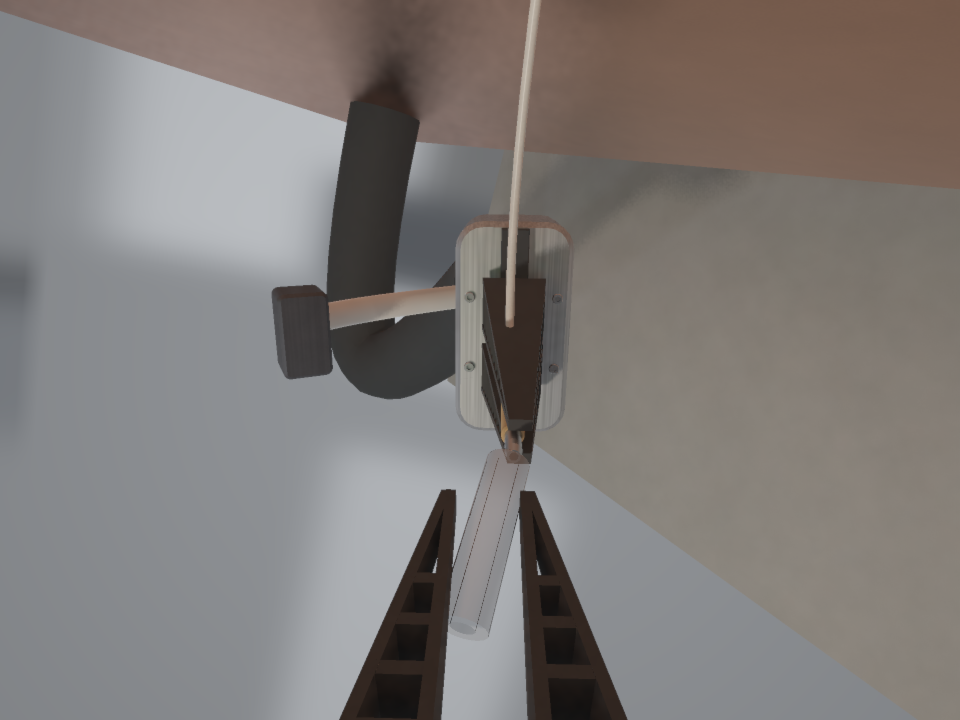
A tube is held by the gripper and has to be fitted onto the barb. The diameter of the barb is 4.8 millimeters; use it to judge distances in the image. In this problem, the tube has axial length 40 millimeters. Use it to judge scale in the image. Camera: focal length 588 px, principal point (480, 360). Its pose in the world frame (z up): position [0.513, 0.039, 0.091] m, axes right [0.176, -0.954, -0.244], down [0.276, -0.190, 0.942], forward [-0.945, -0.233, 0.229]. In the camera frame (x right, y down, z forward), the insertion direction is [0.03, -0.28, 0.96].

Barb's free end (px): (513, 456)
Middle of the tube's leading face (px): (508, 461)
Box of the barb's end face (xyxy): [506, 450, 520, 462]
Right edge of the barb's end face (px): (520, 456)
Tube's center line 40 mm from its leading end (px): (462, 627)
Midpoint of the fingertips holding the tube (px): (487, 501)
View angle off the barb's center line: 26 degrees
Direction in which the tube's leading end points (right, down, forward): [0.25, -0.68, 0.68]
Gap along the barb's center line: 13.1 mm
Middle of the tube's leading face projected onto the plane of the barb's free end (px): (507, 439)
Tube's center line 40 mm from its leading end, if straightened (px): (511, 565)
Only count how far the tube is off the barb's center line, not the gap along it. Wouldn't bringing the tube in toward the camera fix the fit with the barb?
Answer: No
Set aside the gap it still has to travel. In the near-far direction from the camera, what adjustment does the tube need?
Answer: Move it farther from the camera.
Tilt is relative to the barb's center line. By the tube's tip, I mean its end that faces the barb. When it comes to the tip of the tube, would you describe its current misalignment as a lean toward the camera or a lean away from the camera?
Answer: Toward
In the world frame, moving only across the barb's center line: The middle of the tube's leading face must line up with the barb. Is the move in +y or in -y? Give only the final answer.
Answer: -y
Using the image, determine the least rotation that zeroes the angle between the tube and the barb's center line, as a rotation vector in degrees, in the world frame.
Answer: [-6, 30, -6]
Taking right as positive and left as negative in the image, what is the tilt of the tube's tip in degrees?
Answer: 14°
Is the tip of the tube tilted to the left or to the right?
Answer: The tip is tilted to the right.
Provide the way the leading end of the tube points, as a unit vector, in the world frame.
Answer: [-0.79, -0.27, -0.55]
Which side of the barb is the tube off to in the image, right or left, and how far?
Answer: Left, 1.4 mm
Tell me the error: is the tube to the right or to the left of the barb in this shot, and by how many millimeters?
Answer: To the left, 1.4 millimeters
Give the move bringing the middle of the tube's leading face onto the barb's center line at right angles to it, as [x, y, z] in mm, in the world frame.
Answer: [0.3, -2.8, 4.4]
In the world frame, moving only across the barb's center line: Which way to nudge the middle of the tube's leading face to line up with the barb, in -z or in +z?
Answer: +z
